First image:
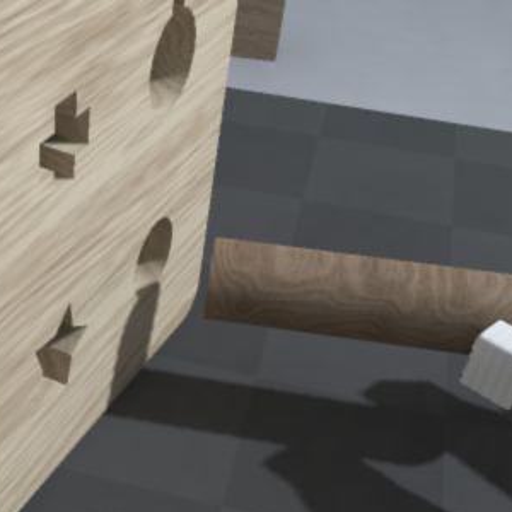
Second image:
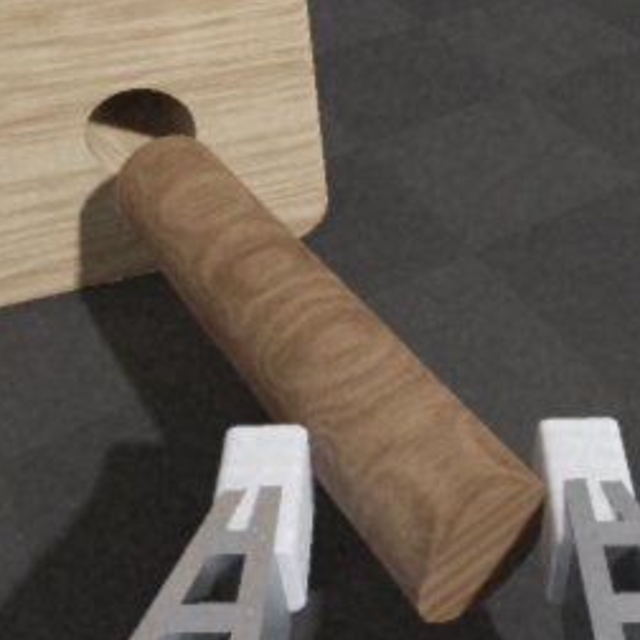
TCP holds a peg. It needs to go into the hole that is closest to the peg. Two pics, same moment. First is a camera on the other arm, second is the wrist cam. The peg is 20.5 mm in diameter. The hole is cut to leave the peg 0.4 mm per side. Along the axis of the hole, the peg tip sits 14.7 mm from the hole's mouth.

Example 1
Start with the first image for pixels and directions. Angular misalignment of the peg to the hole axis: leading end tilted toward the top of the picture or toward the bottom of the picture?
down
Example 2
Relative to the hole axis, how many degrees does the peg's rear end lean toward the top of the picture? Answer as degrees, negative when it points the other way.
11.3
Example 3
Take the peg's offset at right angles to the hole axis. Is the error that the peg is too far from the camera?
Yes
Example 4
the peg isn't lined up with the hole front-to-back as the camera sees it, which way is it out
back, away from the camera
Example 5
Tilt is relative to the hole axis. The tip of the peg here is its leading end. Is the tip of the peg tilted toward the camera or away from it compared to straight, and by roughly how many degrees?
Toward the camera, 14.3°
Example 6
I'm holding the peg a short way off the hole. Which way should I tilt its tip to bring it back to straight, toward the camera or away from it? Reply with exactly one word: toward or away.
away
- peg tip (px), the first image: (210, 278)
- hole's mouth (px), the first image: (153, 257)
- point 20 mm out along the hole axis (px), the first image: (225, 282)
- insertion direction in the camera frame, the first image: [-0.86, -0.36, 0.35]
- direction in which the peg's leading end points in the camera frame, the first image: [-0.98, -0.15, 0.14]
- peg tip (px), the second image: (167, 184)
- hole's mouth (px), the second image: (141, 135)
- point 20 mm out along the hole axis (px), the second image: (149, 193)
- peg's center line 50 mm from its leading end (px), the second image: (301, 339)
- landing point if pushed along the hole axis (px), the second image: (160, 142)
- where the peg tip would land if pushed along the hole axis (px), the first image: (158, 260)
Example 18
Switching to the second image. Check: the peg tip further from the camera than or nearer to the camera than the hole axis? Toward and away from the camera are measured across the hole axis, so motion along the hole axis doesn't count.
further
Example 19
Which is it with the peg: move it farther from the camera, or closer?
Move it closer to the camera, 2.2 mm.
